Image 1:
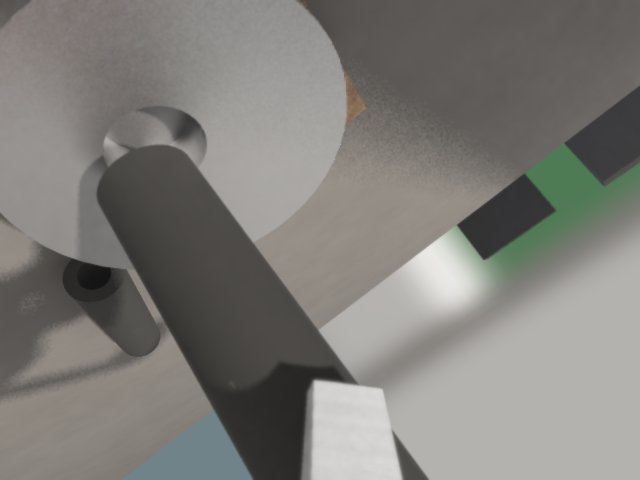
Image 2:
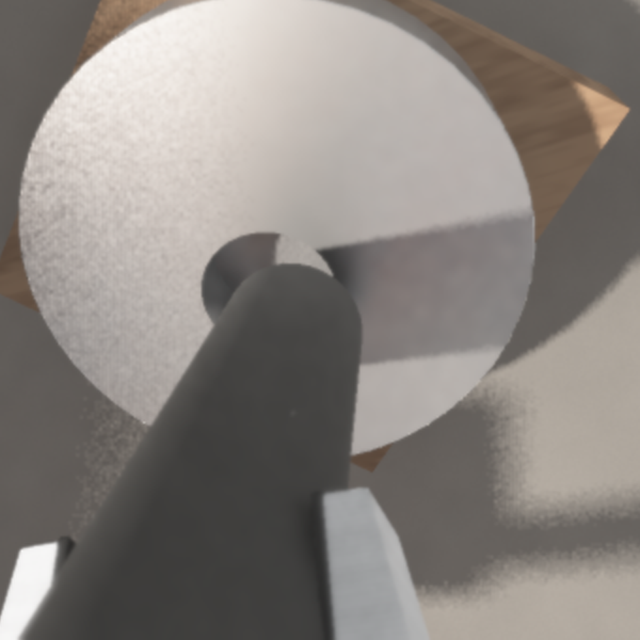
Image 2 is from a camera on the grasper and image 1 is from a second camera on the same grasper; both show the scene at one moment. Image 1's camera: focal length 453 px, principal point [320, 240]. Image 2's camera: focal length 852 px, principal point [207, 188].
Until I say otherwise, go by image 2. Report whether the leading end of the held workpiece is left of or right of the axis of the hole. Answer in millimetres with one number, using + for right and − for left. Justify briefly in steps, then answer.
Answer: Tip at [292, 330], hole at [268, 294]
Gap along the axis ≈ 9.5 mm
Pushed straight in, it lands at [295, 306]
Its miss has a component of 29.3 px right
Scale that way ≈ 4.84 px/mm
Offset = 29.3 / 4.84 = 6.1 mm
Answer: 6.1
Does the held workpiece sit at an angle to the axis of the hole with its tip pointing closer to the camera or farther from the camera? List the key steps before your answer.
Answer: If it were straight, the held workpiece would be seen about 32° from end-on
It's seen about 20° from end-on
Its back end leans 32 - 20 = 12° closer to the camera, so its tip points farther from the camera
Answer: farther
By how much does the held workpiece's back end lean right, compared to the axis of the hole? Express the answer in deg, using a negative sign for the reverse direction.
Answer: -4
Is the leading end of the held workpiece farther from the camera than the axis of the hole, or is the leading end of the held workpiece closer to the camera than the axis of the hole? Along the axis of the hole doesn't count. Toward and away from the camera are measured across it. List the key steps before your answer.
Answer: Image 2: tip at [292, 330], hole at [268, 294]
Image 1: tip at [148, 185], hole at [157, 149]
Let g be the gap along the axis, d the offset away from image 2's camera, and s the offset to the right in image 2
s ≈ 6.1 mm
In image 2 it looks 5.9 mm out along the axis: 0.49 g + 0.87 d - 0.03 s = 5.9
In image 1 it looks 8.5 mm out along the axis: 0.62 g - 0.53 d + 0.58 s = 8.5
Solving: g = 9.4 mm, d = 1.7 mm
Answer: farther
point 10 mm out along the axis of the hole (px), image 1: [165, 172]
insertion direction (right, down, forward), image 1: [-0.41, -0.72, 0.56]
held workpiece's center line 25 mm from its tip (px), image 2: [276, 378]
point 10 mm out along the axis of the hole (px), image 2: [263, 318]
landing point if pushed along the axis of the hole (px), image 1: [142, 163]
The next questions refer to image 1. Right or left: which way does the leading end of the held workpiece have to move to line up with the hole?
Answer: right
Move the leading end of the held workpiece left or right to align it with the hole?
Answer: right
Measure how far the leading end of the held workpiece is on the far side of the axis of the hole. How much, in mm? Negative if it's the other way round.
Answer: 3.5
